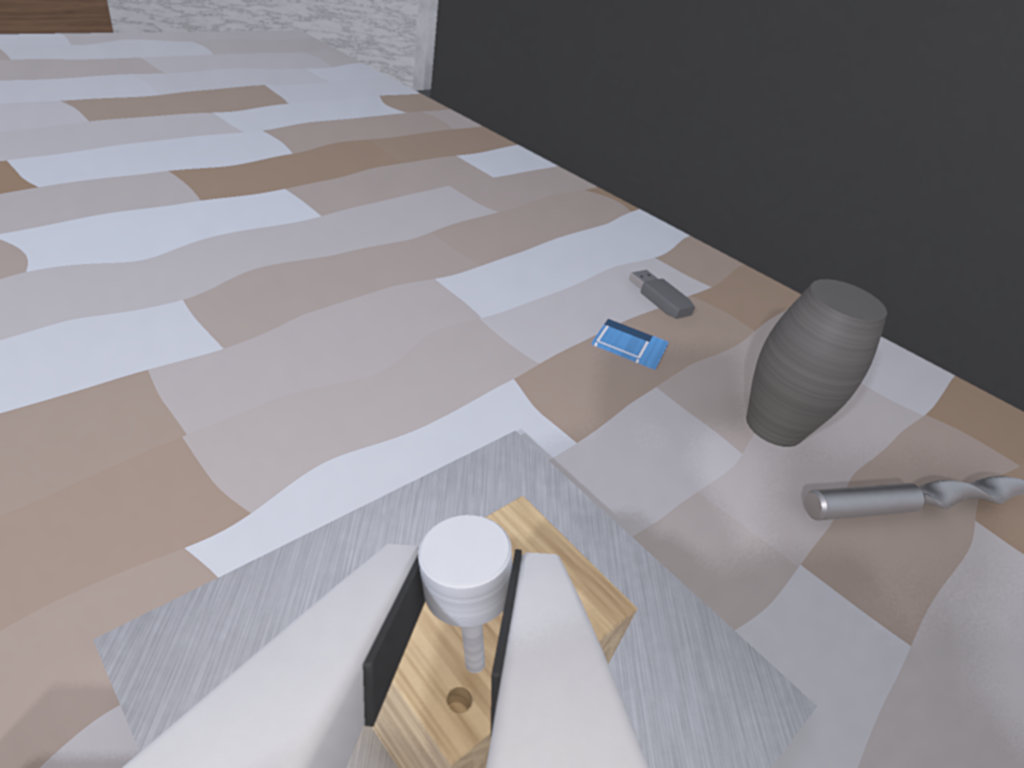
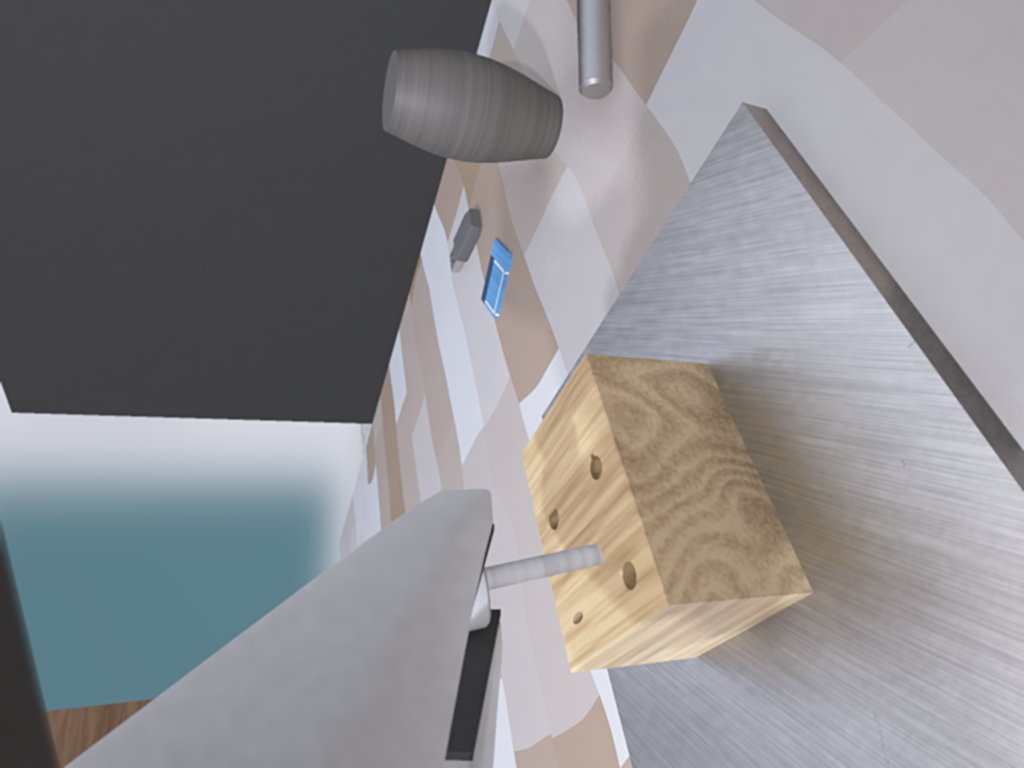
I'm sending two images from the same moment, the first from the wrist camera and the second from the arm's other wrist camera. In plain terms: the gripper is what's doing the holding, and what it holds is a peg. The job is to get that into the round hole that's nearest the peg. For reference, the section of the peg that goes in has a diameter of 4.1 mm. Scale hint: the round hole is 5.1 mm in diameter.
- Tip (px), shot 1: x=475, y=663
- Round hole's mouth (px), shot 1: x=459, y=698
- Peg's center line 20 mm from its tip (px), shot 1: x=469, y=602
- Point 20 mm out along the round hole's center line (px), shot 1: x=472, y=648
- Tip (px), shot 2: x=598, y=554
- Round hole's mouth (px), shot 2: x=628, y=575
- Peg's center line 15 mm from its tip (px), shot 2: x=524, y=570
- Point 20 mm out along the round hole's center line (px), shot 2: x=529, y=582
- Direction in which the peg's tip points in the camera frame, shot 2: [0.95, -0.12, 0.29]
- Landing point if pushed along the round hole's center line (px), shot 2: x=613, y=553
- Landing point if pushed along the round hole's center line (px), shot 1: x=473, y=671

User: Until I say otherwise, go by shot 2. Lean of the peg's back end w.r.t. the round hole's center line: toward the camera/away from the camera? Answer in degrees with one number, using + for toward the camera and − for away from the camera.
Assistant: -7.5

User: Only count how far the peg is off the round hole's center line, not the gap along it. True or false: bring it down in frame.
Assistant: True

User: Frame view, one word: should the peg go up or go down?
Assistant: down

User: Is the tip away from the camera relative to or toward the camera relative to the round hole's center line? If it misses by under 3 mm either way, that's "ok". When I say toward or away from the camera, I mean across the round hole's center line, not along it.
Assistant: Away

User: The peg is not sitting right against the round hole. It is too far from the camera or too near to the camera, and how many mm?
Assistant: Too far from the camera, by 4.5 mm.

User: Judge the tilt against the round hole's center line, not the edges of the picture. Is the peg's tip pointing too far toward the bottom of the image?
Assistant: No

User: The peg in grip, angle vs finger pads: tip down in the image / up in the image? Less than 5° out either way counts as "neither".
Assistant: neither
